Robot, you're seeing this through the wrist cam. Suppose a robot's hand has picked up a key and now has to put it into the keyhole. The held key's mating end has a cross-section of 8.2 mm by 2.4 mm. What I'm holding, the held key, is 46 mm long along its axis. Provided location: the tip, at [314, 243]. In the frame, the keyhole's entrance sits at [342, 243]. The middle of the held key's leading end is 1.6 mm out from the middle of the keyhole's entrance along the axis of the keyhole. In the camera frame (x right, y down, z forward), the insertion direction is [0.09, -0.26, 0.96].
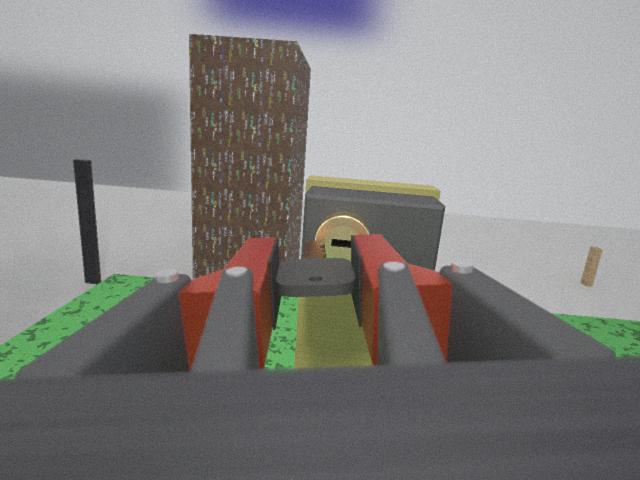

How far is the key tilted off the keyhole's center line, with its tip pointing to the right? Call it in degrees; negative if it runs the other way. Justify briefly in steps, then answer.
Tip at [314, 243]
30 mm back along its center line: [315, 270]
If it were straight, that would be at [305, 269]
The difference has a component of 10.5 px to the right
At about 3.18 px/mm, that's 10.5 / 3.18 = 3.3 mm
Its back end leans asin(3.3 / 30) = 6° that way, so its tip points to the left
Final answer: -6
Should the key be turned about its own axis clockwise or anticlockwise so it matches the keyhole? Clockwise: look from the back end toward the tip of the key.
Clockwise
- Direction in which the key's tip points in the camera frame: [-0.02, -0.28, 0.96]
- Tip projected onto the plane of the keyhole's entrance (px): [315, 242]
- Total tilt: 6 degrees
